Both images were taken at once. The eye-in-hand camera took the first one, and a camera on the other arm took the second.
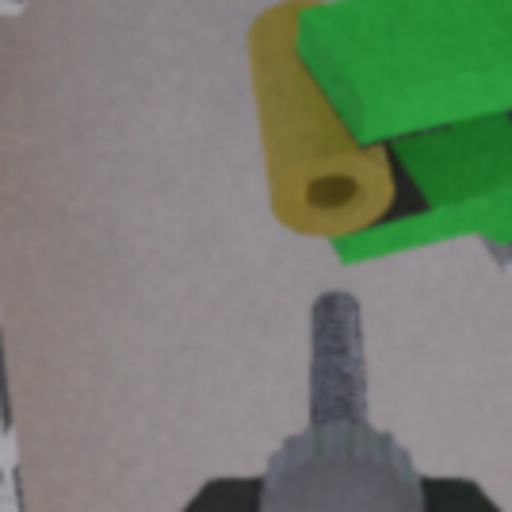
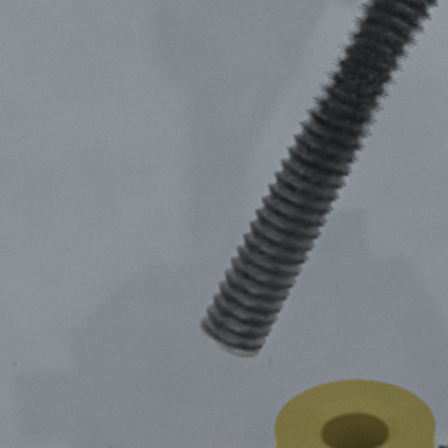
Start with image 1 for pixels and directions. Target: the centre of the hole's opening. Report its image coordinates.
[332, 197]
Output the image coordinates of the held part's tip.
[335, 310]
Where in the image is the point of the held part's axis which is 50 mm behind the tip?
[341, 499]
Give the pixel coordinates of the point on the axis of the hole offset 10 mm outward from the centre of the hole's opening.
[342, 247]
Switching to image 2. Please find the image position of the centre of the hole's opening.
[354, 423]
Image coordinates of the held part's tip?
[228, 340]
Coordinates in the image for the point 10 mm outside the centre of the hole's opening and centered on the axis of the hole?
[353, 349]
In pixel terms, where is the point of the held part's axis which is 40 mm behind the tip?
[388, 25]
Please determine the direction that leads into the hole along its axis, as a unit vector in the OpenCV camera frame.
[0.02, 0.95, 0.31]
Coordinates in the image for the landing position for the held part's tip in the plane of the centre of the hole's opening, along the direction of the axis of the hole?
[234, 425]
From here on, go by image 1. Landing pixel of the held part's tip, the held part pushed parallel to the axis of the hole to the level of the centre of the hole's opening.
[325, 254]
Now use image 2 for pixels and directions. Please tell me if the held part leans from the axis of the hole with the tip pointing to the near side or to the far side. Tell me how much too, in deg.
Near side, 7 degrees
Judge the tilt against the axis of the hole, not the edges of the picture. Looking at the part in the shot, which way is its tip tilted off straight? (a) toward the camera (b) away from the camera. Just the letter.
a
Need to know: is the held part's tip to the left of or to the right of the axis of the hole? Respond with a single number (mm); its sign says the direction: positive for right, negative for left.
-14.3
